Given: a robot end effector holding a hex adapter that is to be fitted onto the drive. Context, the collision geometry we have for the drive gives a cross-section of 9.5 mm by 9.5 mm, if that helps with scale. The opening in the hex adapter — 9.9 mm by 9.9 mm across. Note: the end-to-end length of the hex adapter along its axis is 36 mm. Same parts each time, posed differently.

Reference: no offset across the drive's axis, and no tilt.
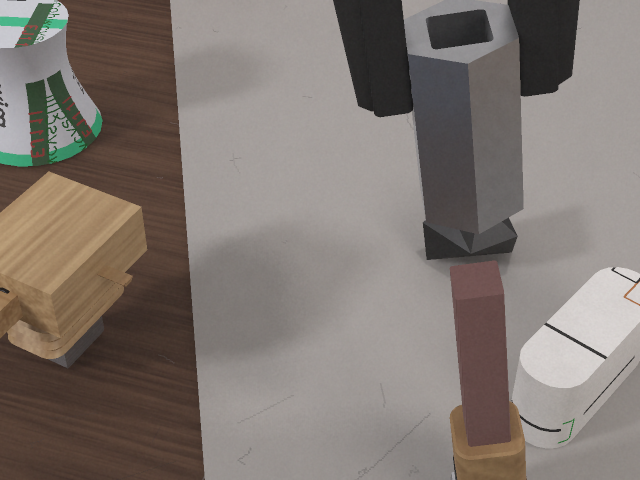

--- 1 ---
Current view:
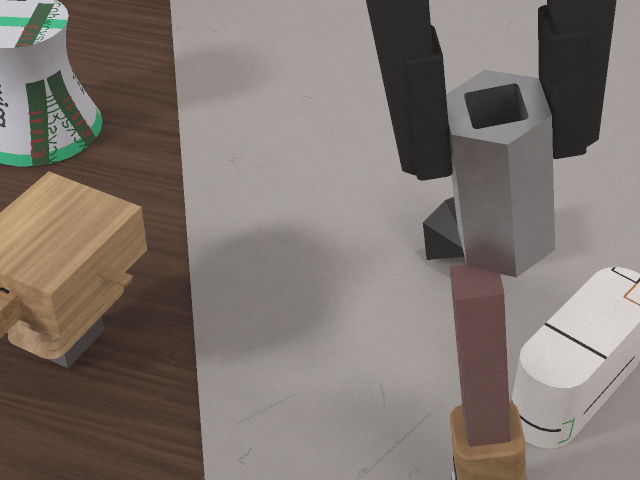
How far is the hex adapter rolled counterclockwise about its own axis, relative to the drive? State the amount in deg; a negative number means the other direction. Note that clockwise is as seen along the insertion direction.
2.1
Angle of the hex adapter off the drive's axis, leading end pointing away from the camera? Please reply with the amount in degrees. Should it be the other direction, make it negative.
5.8

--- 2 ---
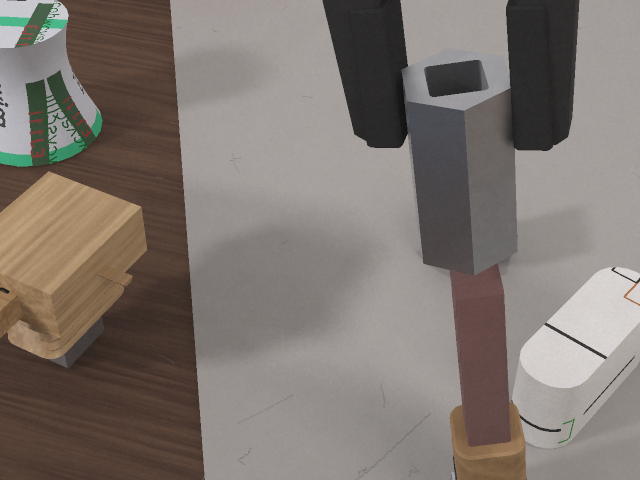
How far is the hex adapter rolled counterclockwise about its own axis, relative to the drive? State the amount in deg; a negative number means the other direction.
0.3
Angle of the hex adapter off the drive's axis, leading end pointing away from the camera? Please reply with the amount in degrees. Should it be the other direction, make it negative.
-2.9

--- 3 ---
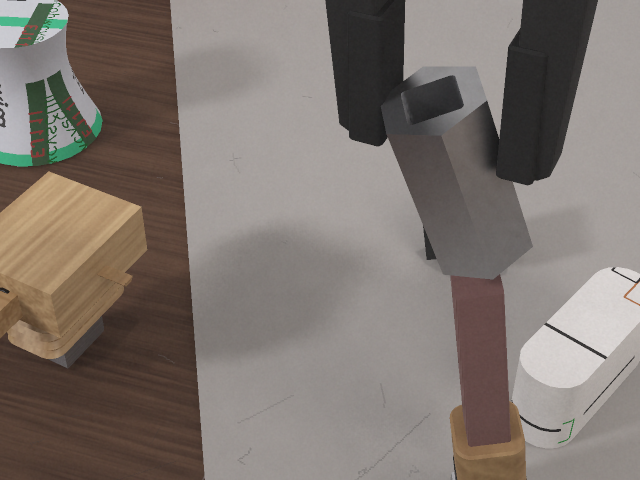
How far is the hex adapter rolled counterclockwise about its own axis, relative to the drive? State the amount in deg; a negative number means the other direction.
2.1
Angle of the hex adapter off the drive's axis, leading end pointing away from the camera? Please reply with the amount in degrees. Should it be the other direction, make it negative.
2.1

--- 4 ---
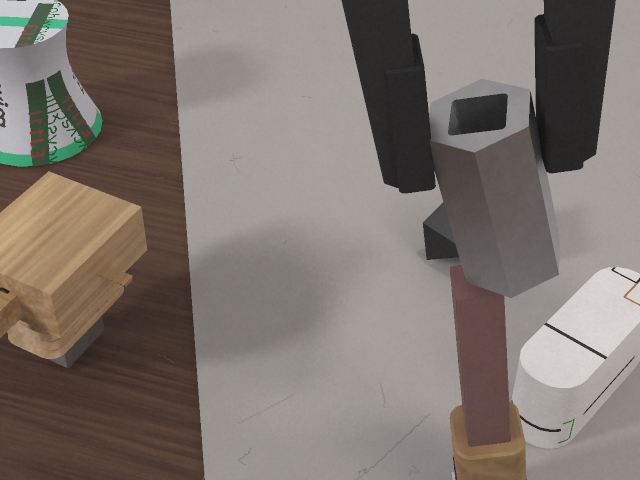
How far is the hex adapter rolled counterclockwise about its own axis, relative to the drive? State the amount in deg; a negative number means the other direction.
-12.0
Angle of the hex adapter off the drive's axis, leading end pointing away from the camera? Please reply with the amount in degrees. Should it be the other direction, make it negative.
0.9

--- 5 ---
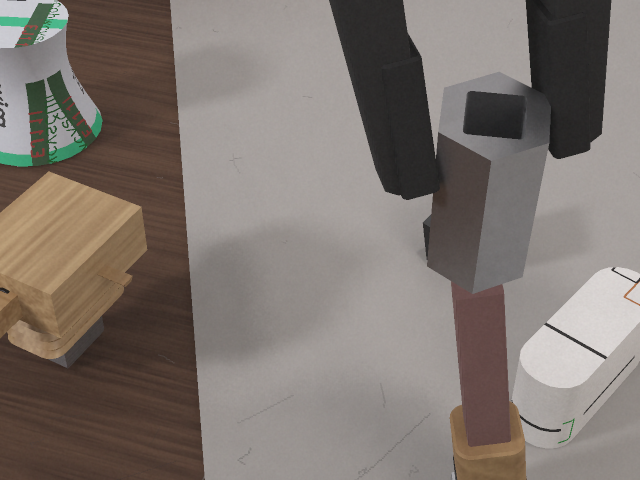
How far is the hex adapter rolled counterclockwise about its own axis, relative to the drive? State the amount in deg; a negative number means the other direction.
-12.4
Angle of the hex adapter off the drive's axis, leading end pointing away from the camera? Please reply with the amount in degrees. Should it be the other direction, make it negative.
9.1
